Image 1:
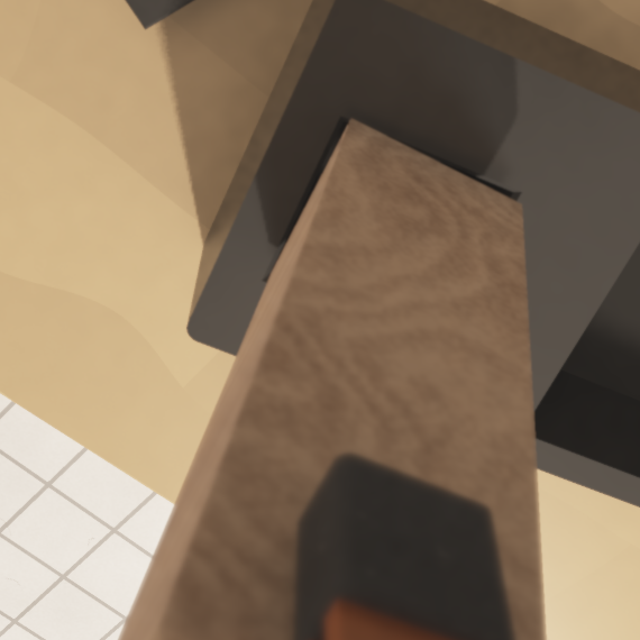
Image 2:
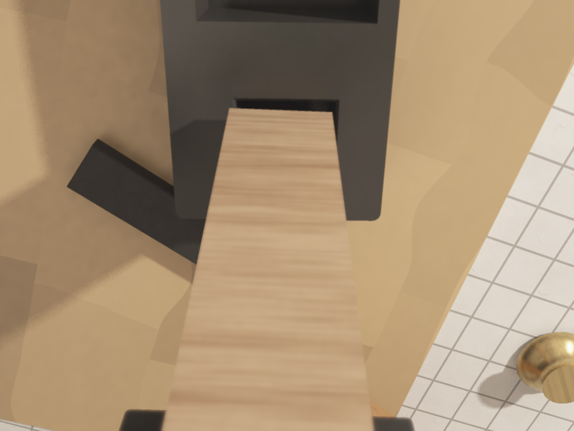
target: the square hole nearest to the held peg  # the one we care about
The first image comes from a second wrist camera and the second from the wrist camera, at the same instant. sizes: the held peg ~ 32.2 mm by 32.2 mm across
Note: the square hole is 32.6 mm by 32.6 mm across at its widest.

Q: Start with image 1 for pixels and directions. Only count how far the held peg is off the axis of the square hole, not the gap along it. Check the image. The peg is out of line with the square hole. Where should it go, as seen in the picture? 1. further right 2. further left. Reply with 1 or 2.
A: 2
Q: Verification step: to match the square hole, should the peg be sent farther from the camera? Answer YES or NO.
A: YES
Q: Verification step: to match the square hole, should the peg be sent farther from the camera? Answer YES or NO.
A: YES
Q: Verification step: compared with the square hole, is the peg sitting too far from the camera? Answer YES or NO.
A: NO
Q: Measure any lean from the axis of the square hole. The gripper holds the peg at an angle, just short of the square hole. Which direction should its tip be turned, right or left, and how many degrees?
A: Left, 7 degrees
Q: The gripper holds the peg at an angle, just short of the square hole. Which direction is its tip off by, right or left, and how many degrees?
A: Right, 7 degrees
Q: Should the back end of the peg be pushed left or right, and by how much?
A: Right, 7°
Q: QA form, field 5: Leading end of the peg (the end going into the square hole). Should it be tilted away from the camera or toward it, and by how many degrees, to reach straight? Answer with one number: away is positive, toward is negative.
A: -5°
